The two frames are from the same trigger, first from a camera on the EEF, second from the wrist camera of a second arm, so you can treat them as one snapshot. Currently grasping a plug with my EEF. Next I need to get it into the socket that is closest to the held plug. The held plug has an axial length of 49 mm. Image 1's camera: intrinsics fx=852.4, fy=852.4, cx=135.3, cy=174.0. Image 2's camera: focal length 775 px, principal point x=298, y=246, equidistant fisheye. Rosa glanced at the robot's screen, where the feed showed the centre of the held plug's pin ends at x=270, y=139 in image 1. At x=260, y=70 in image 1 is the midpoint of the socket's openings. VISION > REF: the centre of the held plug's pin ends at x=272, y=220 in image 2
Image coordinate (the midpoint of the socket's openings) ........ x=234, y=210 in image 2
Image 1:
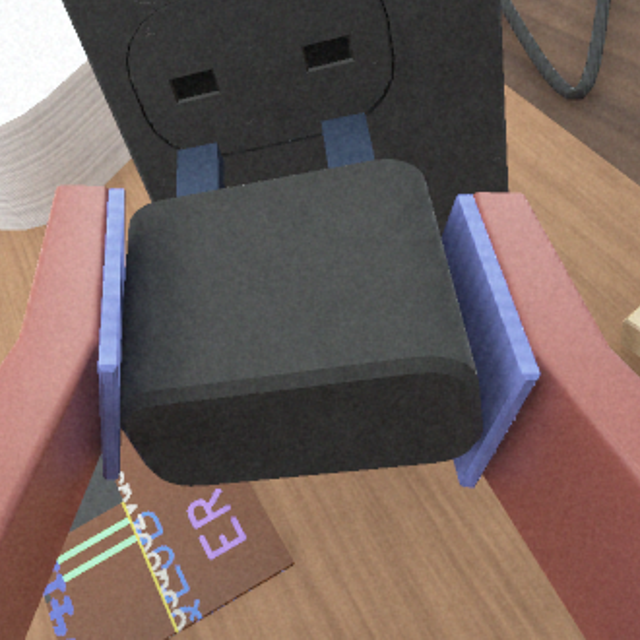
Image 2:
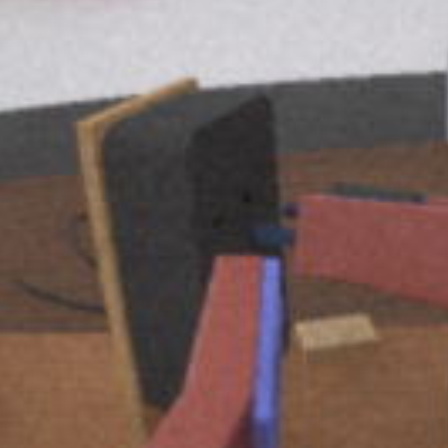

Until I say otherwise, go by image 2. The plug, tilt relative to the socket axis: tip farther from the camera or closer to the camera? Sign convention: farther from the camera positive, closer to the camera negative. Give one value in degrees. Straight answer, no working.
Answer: 2
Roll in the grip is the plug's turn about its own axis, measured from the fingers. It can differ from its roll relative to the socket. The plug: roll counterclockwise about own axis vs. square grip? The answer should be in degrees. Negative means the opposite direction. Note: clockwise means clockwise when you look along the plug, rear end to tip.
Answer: 18
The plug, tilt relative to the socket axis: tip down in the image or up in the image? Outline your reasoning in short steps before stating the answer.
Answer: Tip at x=272, y=220
10 mm back along its center line: x=298, y=223
If it were straight, that would be at x=298, y=223
The difference has a component of 0.9 px down in the image
At about 2.95 px/mm, that's 0.9 / 2.95 = 0.3 mm
Its rear end leans asin(0.3 / 10) = 2° that way, so its tip points up in the image
Final answer: Up
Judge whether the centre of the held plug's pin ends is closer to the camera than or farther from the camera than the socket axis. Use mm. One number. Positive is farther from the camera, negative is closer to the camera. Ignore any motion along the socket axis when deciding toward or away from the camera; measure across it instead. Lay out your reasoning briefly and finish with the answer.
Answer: Image 2: tip at x=272, y=220, socket at x=234, y=210
Image 1: tip at x=270, y=139, socket at x=260, y=70
Let g be the gap along the axis, d the offset away from image 2's camera, and s the offset downward in image 2
s ≈ 1.9 mm
In image 2 it looks 13.4 mm out along the axis: 0.88 g + 0.47 d = 13.4
In image 1 it looks 0.1 mm across the axis (right is positive): 0.95 d - 0.31 s = 0.1
Solving: g = 14.8 mm, d = 0.7 mm
Final answer: 0.7
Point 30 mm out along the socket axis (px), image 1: x=279, y=201
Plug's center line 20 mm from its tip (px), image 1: x=280, y=239
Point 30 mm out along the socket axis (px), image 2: x=312, y=219
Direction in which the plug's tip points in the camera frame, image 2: [-0.90, -0.15, 0.41]
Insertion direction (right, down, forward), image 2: [-0.91, -0.12, 0.39]
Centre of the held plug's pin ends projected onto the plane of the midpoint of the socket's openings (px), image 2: x=234, y=215
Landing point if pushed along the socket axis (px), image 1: x=262, y=80
